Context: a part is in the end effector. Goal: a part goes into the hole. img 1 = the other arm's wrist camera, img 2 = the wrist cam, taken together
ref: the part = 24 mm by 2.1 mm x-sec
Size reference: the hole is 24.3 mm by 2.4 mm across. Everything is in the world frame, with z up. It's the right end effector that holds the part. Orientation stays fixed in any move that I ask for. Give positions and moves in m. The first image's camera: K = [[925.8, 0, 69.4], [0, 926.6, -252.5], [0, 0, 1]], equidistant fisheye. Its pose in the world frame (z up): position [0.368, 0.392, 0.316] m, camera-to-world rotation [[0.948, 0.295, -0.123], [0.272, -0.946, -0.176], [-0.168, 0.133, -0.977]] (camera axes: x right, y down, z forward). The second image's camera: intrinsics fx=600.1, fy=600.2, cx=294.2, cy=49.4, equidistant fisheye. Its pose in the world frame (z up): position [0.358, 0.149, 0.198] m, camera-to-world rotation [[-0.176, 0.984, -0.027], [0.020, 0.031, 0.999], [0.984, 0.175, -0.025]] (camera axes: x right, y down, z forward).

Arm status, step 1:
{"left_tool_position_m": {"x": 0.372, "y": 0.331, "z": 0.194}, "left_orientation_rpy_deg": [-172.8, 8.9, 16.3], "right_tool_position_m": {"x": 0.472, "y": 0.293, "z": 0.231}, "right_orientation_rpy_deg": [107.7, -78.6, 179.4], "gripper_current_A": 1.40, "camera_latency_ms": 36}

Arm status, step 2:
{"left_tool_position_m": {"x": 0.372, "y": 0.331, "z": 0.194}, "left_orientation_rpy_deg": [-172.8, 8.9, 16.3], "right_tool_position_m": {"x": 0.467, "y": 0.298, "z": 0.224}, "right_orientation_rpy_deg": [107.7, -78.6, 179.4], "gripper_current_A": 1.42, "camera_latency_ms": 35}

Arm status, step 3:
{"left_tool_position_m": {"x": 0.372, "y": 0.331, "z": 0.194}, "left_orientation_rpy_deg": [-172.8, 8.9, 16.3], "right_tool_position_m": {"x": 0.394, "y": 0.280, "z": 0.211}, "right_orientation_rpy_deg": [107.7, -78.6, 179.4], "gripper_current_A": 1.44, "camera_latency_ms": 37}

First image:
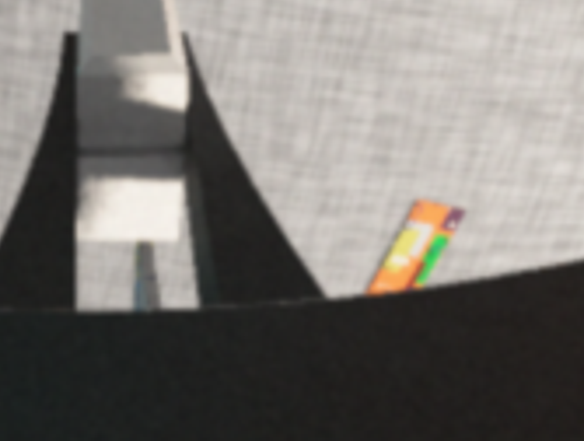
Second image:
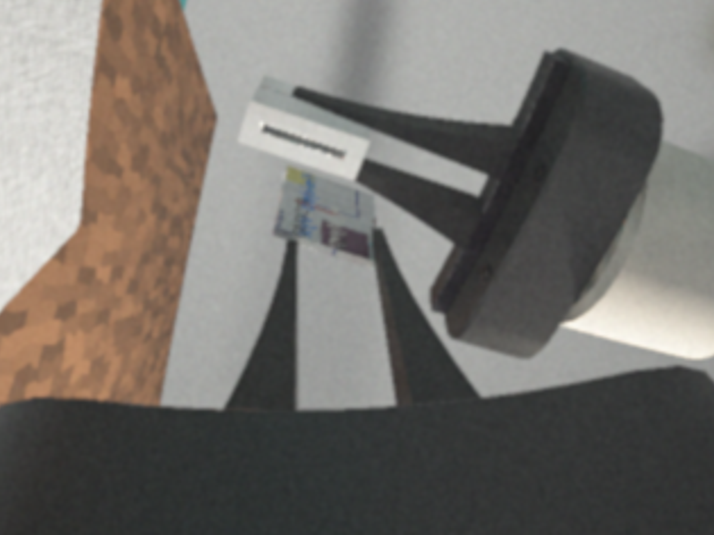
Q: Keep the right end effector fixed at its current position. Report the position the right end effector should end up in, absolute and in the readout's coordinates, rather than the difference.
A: {"x": 0.394, "y": 0.280, "z": 0.211}

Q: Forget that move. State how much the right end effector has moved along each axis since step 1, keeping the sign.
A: {"x": -0.078, "y": -0.013, "z": -0.020}

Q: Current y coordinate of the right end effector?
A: 0.280 m

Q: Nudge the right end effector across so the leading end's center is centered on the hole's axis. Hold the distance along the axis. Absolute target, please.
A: {"x": 0.389, "y": 0.279, "z": 0.202}
